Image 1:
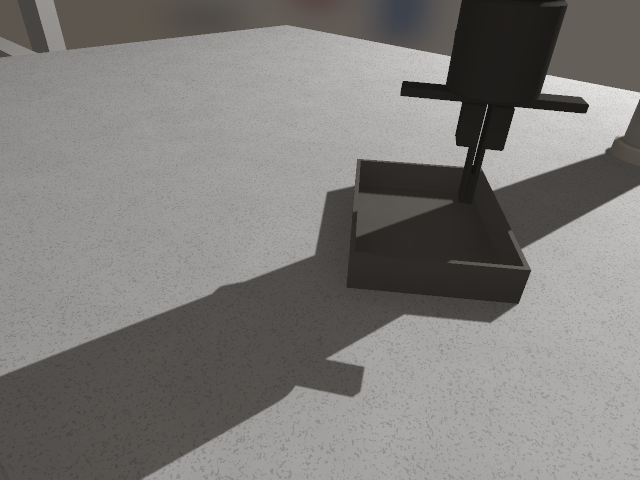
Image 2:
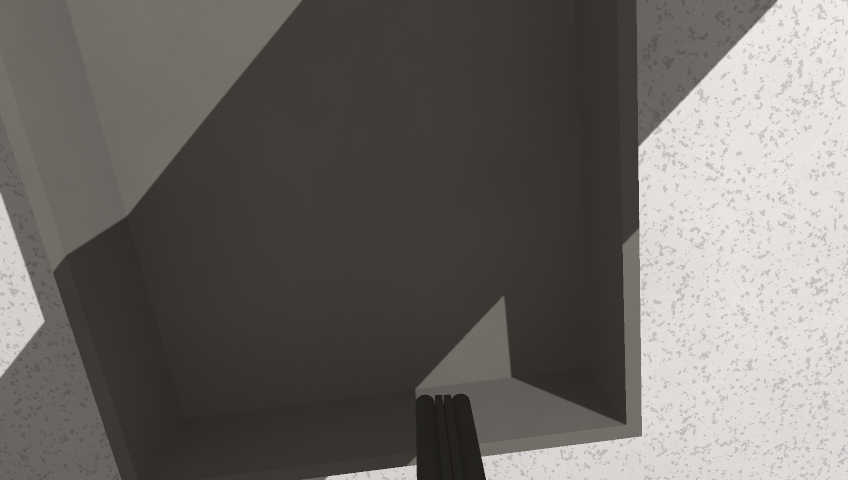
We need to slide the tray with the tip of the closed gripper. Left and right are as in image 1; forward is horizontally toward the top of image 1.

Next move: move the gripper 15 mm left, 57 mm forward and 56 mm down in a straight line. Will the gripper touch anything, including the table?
No.
